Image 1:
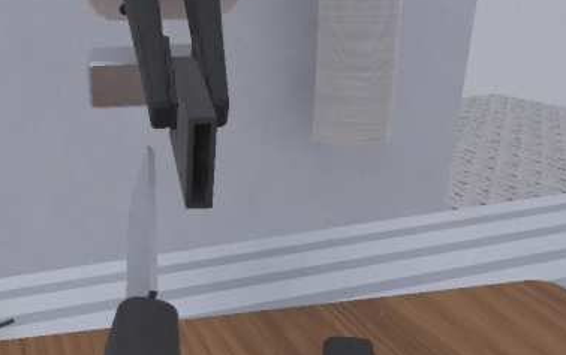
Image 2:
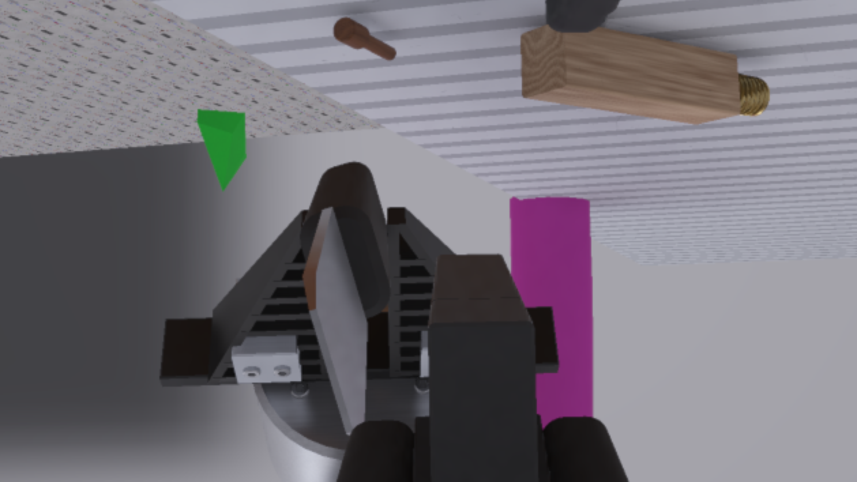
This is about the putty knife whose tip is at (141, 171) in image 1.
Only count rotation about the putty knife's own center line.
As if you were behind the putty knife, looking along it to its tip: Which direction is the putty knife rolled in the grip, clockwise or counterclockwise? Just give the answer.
clockwise

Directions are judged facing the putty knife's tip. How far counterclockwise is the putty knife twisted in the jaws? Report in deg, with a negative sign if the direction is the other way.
14.9

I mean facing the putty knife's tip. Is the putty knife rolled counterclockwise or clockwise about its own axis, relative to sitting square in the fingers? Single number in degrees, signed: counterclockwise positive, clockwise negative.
14.9

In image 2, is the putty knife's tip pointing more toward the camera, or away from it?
toward

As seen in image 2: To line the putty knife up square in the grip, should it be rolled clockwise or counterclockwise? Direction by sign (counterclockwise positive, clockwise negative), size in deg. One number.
-14.9
